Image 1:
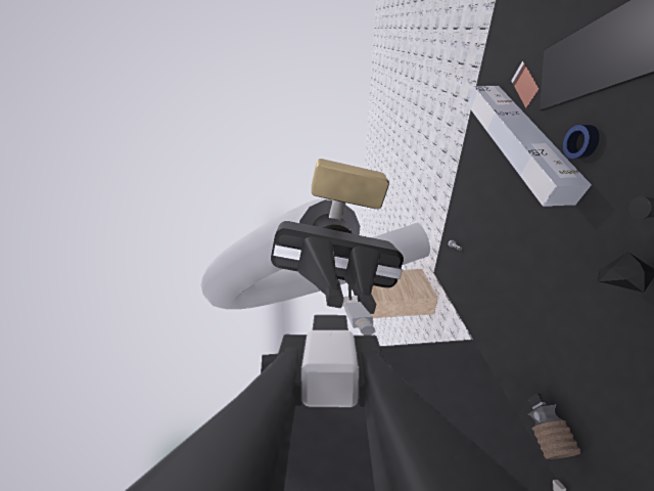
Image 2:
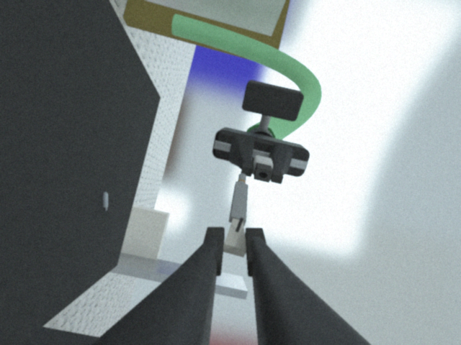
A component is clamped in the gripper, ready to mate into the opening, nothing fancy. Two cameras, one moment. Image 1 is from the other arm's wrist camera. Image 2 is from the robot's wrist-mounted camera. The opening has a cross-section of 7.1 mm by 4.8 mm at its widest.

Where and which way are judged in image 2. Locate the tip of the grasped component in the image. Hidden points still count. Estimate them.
[242, 175]
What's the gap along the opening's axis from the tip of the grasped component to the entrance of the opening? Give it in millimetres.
4 mm
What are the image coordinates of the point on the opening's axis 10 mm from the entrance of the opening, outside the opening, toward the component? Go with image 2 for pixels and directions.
[263, 178]
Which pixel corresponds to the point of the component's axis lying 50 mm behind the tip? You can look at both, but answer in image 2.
[238, 215]
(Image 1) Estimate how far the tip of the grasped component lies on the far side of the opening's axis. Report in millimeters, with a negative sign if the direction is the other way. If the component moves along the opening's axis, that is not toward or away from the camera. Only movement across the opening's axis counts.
+5
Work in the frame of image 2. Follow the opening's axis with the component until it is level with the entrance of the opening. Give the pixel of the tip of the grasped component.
[242, 174]
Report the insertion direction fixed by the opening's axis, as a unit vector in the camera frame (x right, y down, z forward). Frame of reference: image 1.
[-0.02, 0.22, -0.98]
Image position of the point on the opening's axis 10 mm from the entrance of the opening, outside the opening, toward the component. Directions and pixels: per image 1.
[330, 316]
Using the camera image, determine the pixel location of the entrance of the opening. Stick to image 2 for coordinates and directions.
[263, 175]
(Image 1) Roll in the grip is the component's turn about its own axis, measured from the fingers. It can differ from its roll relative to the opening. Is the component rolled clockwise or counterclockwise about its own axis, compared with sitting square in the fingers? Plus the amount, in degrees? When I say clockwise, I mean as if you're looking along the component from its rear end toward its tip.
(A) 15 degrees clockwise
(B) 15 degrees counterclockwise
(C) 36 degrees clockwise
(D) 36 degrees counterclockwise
A
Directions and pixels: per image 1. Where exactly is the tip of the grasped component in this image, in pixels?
[368, 330]
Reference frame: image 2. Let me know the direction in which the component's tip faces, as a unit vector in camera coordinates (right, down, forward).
[0.10, -0.48, 0.87]
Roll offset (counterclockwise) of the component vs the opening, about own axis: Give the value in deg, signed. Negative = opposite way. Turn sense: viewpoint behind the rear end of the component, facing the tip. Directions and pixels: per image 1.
-4
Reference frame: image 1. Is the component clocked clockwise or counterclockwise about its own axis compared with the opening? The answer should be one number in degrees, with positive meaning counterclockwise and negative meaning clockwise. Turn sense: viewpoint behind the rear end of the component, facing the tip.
-4
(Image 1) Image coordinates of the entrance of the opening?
[330, 326]
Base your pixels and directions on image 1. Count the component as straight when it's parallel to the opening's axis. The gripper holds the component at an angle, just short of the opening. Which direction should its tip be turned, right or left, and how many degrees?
Left, 4 degrees
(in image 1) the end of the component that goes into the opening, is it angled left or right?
right
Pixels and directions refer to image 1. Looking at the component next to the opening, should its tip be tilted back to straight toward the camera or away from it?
Its tip should be tilted back away from the camera.
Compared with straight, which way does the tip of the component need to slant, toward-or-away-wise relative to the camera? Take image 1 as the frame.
Away from the camera
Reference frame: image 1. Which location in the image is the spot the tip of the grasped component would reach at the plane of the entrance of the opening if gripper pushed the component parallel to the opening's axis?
[369, 334]
